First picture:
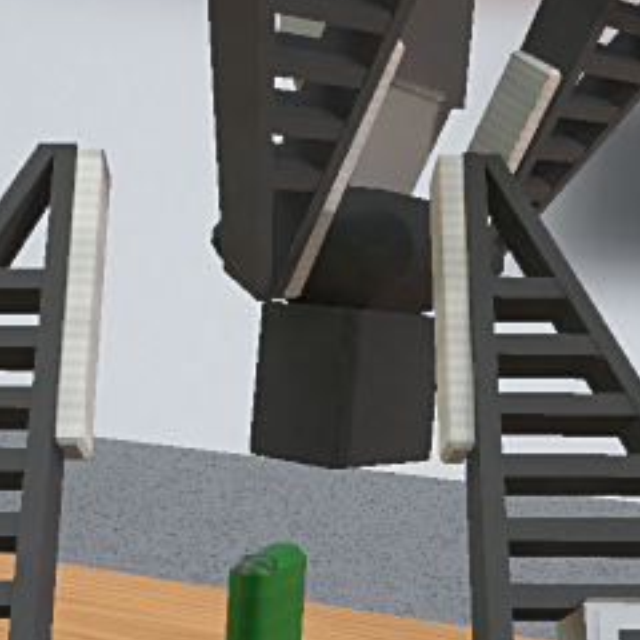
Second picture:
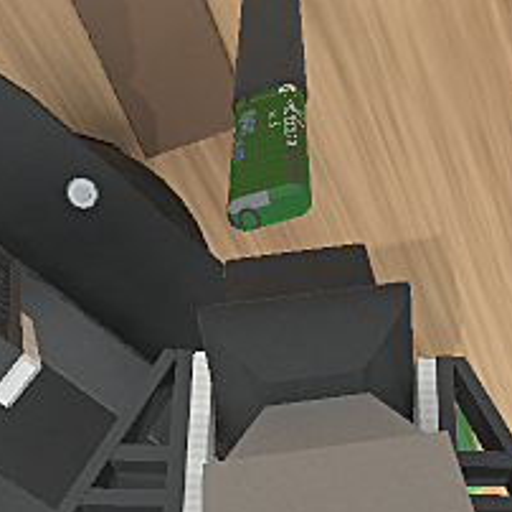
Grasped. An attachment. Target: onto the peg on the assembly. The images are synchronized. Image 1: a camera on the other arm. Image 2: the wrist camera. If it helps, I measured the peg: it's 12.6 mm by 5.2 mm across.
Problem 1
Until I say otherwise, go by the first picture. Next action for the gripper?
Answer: Swing the attachment's tail end 3° toward the viewer, pivoting on its leading end. Twist it 11° anticlockwise, as seen from its tail end. Shift the attachment 7.4 mm to the left and 1.3 mm away from the viewer. Then push it straight on.
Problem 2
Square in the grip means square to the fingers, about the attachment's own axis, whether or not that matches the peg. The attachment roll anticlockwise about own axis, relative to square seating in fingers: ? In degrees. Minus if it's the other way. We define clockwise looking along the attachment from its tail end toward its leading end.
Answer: 7
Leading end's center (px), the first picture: (342, 457)
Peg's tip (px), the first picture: (269, 551)
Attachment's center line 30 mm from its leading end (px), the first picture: (366, 187)
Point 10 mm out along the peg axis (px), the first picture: (274, 463)
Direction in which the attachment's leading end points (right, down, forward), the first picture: [-0.09, 1.00, 0.01]
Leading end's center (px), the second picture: (299, 289)
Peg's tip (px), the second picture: (269, 210)
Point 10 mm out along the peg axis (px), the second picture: (269, 242)
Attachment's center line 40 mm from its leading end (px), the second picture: (328, 470)
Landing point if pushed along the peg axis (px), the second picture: (298, 251)
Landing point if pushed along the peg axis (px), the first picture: (335, 558)
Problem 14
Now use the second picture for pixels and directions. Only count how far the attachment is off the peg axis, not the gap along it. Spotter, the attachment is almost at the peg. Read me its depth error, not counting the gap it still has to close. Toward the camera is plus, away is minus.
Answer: -6.3 mm
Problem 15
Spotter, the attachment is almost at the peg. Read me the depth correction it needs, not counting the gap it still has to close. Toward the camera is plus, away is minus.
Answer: +6.3 mm
